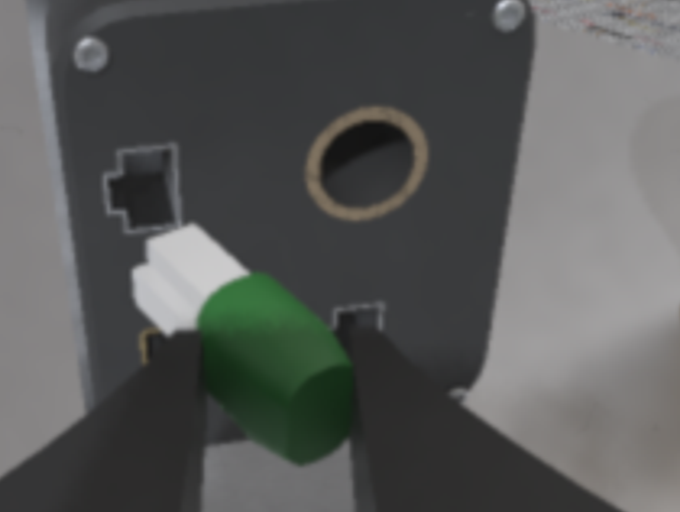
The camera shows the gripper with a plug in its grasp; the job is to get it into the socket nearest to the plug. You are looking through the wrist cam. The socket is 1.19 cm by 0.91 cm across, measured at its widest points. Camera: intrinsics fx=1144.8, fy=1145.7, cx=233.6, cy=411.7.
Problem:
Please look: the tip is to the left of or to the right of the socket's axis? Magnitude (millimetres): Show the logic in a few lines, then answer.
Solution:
Tip at [172, 270], socket at [149, 189]
Gap along the axis ≈ 19.1 mm
Pushed straight in, it lands at [153, 193]
Its miss has a component of 2.5 px to the right
Scale that way ≈ 7.32 px/mm
Offset = 2.5 / 7.32 = 0.3 mm
So: right, 0.3 mm
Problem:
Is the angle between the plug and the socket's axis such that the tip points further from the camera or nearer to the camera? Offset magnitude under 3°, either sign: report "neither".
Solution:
nearer
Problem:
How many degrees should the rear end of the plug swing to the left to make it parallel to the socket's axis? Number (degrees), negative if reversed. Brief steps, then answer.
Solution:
Tip at [172, 270]
30 mm back along its center line: [310, 404]
If it were straight, that would be at [210, 429]
The difference has a component of 103.7 px to the right
At about 9.4 px/mm, that's 103.7 / 9.4 = 11.0 mm
Its rear end leans asin(11.0 / 30) = 22° that way, so its tip points to the left
So: 22
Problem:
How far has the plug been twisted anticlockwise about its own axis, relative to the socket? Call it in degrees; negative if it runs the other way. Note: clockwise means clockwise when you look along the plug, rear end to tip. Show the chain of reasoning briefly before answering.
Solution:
Across its tip, its midline runs from [141, 282] to [202, 259]
Matched to the socket, that would run from [141, 282] to [202, 259]
So it's rolled about 0°
So: 0
